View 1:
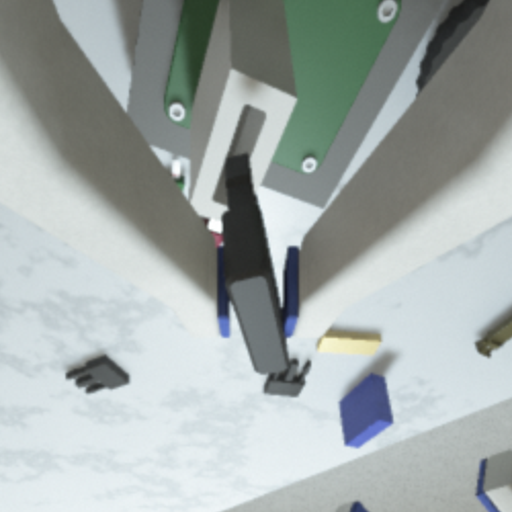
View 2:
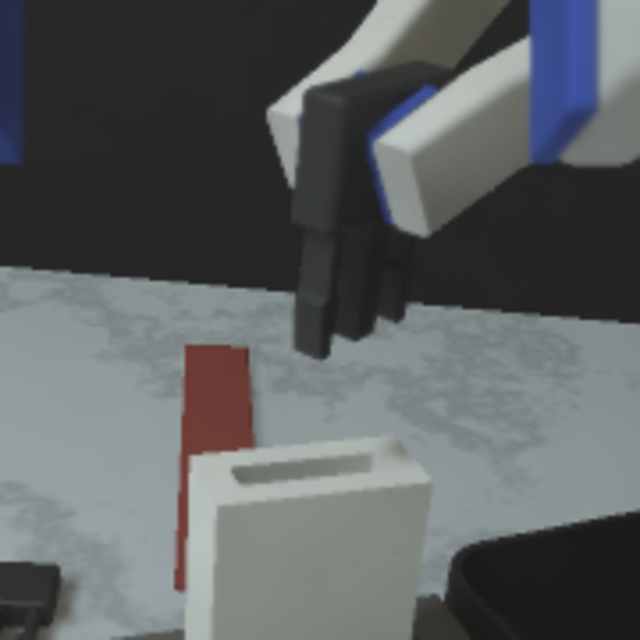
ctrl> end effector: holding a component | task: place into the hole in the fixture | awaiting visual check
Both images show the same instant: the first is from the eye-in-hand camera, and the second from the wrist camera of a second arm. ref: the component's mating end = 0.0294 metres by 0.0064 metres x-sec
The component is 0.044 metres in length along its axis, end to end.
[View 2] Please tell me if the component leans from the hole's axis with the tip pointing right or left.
Left
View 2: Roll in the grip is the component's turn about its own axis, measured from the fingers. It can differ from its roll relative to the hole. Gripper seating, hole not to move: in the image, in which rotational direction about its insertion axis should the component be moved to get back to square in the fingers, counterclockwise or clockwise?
Clockwise
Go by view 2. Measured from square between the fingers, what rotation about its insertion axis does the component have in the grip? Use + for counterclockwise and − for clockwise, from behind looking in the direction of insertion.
13°
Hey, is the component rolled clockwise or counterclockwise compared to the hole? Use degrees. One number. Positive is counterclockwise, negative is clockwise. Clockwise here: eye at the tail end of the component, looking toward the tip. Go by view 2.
34
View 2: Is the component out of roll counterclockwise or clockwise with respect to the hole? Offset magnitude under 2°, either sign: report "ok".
Counterclockwise
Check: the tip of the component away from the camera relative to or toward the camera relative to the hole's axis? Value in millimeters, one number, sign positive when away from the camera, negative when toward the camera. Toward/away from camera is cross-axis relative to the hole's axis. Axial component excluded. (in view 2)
2
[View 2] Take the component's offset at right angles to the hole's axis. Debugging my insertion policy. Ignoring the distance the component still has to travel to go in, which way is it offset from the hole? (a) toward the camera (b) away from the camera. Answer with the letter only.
b
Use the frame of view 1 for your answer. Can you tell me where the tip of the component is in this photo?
(247, 204)
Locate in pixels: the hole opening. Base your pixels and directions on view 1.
(237, 160)
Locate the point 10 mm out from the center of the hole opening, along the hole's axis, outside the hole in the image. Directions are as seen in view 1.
(238, 181)
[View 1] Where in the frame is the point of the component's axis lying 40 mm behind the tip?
(260, 317)
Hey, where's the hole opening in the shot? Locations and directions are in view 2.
(310, 468)
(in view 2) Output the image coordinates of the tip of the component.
(350, 333)
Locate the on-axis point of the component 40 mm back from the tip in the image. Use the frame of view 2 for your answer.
(380, 105)
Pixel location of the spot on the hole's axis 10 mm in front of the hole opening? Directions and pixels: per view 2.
(314, 421)
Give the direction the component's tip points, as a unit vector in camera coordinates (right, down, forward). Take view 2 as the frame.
[-0.08, 0.84, 0.54]
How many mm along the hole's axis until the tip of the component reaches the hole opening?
27 mm
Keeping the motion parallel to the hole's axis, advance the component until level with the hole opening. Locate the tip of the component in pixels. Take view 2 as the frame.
(337, 466)
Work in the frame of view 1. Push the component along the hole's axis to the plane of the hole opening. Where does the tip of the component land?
(244, 143)
